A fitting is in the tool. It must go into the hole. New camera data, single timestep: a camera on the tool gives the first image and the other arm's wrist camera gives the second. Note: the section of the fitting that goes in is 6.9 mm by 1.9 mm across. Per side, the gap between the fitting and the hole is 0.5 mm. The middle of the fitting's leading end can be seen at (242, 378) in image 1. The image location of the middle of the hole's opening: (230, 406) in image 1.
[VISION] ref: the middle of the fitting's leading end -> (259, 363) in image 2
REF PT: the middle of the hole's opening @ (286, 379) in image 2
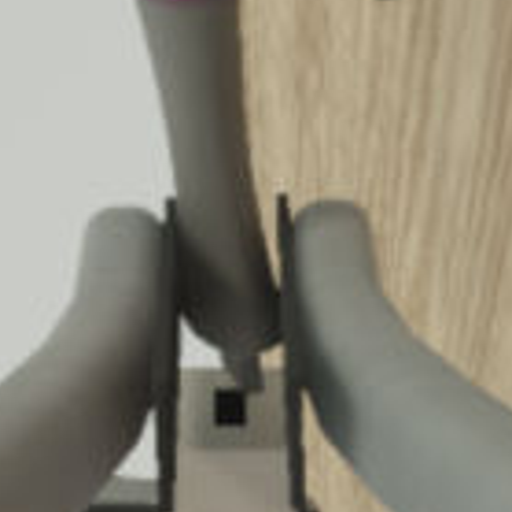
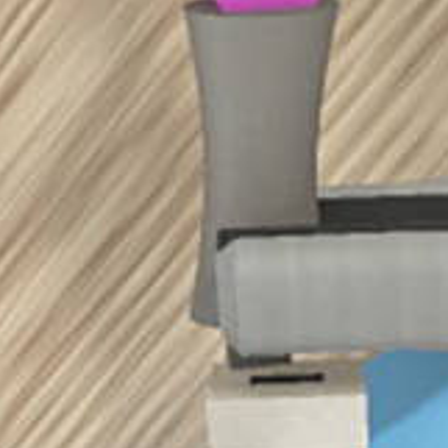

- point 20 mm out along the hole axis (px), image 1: (229, 194)
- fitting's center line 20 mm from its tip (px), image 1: (212, 174)
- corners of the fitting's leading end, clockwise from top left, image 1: (220, 364), (239, 358), (265, 392), (245, 397)
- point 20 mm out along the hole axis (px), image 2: (277, 191)
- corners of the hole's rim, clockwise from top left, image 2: (250, 375), (323, 373), (323, 382), (249, 384)
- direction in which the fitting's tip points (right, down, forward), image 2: [-0.04, 0.81, 0.58]
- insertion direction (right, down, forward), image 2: [0.03, 0.88, 0.47]
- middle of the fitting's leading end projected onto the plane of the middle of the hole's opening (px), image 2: (259, 376)
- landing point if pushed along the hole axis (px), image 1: (242, 392)

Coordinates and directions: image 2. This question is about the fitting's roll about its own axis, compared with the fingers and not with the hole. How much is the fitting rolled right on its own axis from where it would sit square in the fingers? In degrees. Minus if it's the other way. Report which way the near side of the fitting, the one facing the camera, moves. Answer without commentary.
19

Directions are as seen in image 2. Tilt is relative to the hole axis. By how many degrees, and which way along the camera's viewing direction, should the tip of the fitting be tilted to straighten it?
8° toward the camera

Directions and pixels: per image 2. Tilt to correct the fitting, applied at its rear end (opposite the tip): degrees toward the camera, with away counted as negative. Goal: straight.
-8°

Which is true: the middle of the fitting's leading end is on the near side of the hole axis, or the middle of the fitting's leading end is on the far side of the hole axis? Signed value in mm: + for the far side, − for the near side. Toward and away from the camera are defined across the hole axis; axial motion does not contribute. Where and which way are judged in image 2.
1.3

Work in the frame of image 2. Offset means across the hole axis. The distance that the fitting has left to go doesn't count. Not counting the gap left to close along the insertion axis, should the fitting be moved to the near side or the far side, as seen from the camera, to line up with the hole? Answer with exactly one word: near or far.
near

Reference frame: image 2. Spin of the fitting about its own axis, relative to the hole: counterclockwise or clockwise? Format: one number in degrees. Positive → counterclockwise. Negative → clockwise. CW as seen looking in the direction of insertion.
19

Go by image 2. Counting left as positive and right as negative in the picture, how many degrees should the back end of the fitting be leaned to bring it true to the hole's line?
4°

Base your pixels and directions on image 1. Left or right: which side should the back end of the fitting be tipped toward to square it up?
Right

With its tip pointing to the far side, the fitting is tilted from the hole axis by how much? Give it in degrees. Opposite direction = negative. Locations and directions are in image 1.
4

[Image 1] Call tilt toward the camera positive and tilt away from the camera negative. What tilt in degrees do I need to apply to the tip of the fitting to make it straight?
+4°
